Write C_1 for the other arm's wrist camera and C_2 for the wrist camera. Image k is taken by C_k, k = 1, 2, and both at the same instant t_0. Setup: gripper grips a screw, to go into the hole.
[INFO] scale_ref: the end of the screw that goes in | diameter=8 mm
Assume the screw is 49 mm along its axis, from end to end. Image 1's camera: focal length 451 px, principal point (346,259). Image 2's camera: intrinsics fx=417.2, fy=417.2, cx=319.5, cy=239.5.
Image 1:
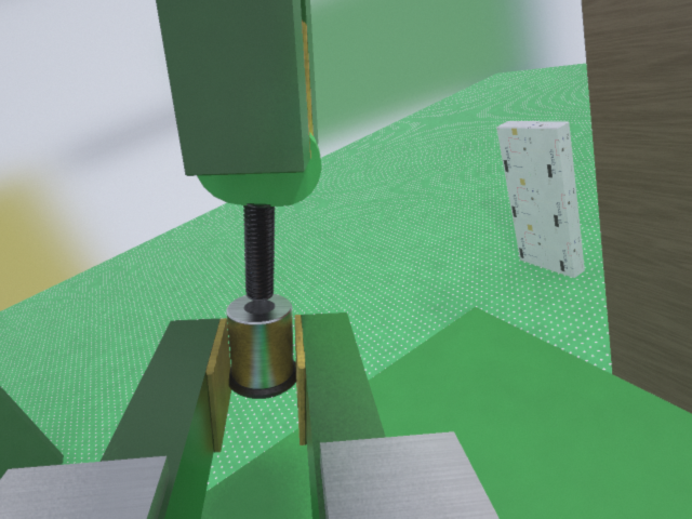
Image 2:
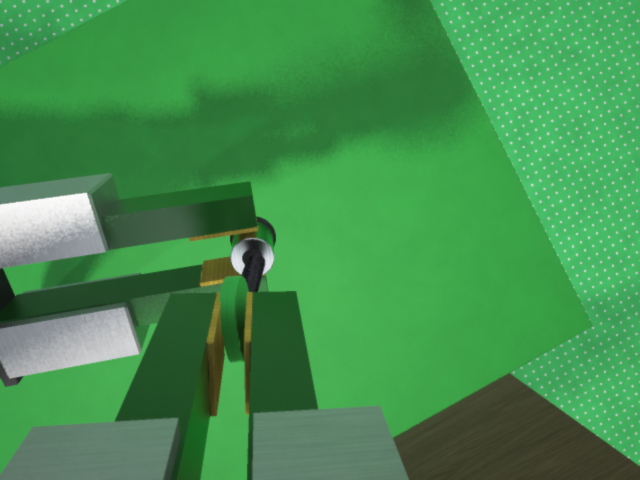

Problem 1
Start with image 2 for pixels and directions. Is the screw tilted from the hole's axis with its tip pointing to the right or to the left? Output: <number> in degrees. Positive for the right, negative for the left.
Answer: 9
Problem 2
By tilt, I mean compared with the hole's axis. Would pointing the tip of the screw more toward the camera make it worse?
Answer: Yes
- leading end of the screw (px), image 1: (259,293)
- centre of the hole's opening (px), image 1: (259,306)
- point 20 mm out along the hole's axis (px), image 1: (255,239)
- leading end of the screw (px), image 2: (256,261)
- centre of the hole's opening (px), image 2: (252,258)
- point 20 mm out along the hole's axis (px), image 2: (251,281)
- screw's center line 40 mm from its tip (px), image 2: (236,322)
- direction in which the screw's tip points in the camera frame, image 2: [0.02, -0.45, 0.89]
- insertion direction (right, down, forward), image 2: [-0.13, -0.38, 0.91]
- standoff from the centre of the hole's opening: 3 mm
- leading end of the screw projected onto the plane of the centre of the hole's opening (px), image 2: (256,258)
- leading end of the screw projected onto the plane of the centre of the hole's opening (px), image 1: (260,304)
